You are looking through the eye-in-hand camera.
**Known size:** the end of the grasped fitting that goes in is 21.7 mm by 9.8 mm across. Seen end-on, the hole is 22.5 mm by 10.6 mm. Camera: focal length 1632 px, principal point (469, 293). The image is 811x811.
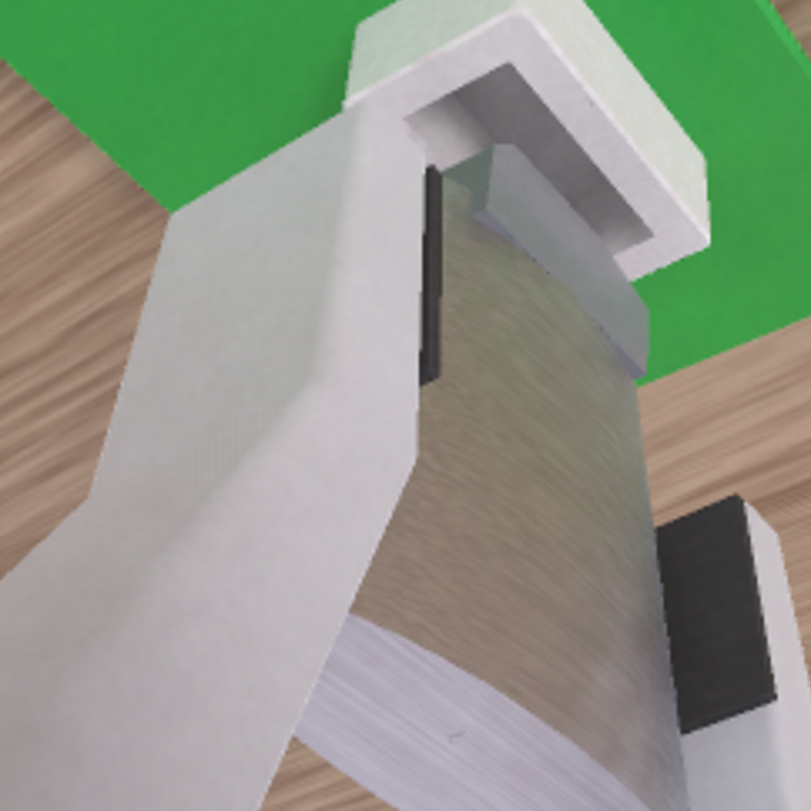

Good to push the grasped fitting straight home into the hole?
No. Swing the grasped fitting's back end 2.6° to the right and 2.1° toward the viewer, pivoting on its tip. Then slide it straight in.
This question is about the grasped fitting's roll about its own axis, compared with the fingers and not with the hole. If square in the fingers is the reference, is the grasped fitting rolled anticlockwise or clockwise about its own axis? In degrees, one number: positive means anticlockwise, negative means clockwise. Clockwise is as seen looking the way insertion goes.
+1.5
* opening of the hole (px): (532, 178)
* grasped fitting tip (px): (529, 203)
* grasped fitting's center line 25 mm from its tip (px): (505, 442)
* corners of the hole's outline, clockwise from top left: (402, 118), (509, 60), (655, 236), (553, 283)
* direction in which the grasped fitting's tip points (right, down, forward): [0.09, -0.73, 0.68]
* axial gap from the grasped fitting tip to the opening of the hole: 2.8 mm
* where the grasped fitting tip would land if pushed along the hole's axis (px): (530, 181)
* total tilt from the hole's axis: 3.3°
